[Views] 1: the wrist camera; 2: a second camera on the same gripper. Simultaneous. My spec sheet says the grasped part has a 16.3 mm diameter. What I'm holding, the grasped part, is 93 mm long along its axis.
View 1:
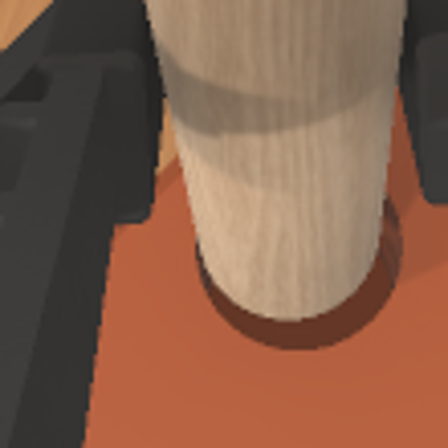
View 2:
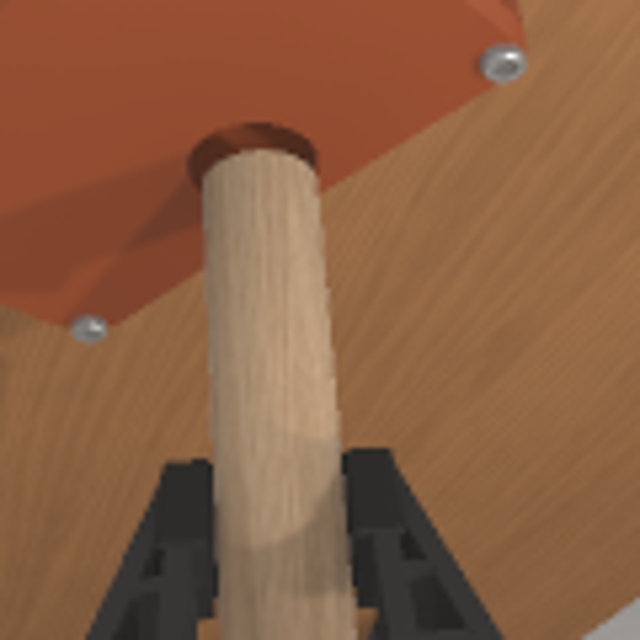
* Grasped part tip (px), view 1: [289, 227]
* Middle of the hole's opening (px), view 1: [299, 245]
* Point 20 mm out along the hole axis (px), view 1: [297, 188]
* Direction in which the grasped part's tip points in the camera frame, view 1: [-0.01, 0.45, 0.89]
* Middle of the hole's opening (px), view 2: [252, 164]
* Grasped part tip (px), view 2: [259, 186]
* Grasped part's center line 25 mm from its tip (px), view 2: [269, 335]
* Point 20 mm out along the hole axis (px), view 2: [259, 280]
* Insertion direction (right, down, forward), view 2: [-0.07, -0.90, 0.43]
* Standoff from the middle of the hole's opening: 3.2 mm
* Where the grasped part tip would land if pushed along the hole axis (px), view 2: [258, 168]
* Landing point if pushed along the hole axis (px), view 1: [289, 235]
